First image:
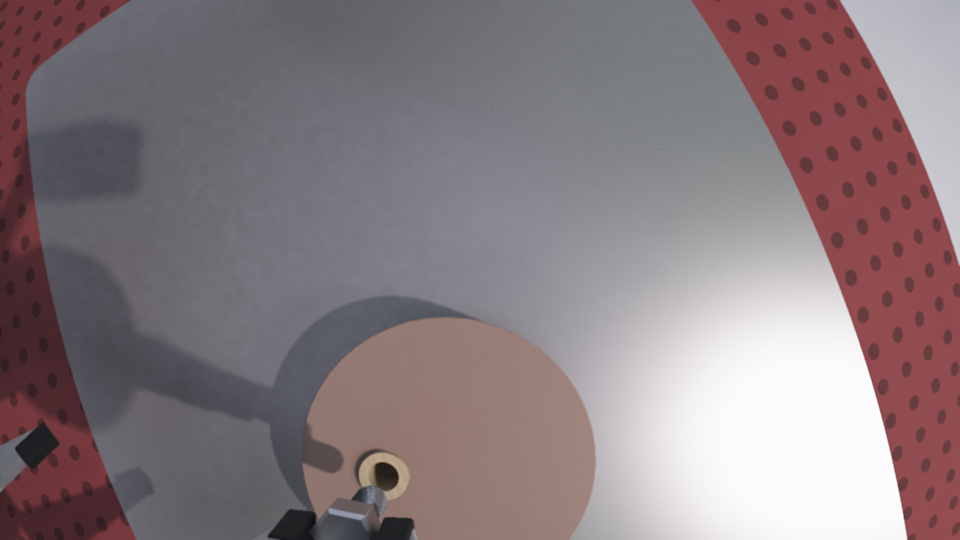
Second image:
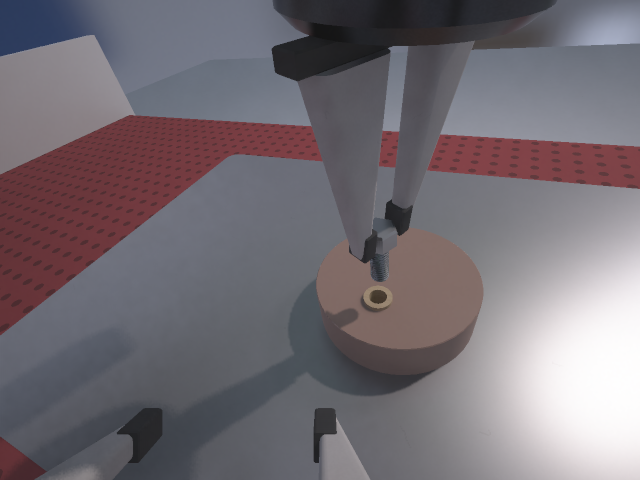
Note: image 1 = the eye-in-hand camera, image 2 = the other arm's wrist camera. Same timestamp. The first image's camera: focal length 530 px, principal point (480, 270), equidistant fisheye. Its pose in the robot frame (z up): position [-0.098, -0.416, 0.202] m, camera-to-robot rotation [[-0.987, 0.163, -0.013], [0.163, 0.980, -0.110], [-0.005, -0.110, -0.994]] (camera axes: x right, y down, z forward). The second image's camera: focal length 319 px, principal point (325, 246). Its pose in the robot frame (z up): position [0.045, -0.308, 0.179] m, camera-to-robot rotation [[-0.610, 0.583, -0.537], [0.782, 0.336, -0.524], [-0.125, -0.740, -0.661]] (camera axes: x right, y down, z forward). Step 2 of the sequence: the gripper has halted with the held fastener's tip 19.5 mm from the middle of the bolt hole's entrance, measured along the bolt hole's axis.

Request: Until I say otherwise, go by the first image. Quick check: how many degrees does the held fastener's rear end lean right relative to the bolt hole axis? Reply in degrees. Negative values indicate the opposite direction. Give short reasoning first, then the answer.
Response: Tip at (371, 499)
30 mm back along its center line: (346, 536)
If it were straight, that would be at (347, 536)
The difference has a component of 1.0 px left
At about 3.92 px/mm, that's 1.0 / 3.92 = 0.3 mm
Its rear end leans asin(0.3 / 30) = 1° that way, so its tip points right
=> -1

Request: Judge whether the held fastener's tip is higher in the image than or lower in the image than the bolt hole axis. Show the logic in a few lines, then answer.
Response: Tip at (371, 499), bolt hole at (383, 476)
Gap along the axis ≈ 19.5 mm
Pushed straight in, it lands at (383, 482)
Its miss has a component of 5.3 px down in the image
Scale that way ≈ 2.81 px/mm
Offset = 5.3 / 2.81 = 1.9 mm
=> lower
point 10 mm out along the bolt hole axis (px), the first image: (377, 485)
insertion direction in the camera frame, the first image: [0.01, 0.11, 0.99]
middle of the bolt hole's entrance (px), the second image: (377, 296)
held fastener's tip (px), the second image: (379, 275)
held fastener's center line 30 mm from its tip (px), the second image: (378, 233)
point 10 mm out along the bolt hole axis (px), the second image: (377, 285)
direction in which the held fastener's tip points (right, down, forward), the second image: [0.13, 0.74, 0.66]
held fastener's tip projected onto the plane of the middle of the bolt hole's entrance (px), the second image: (380, 298)
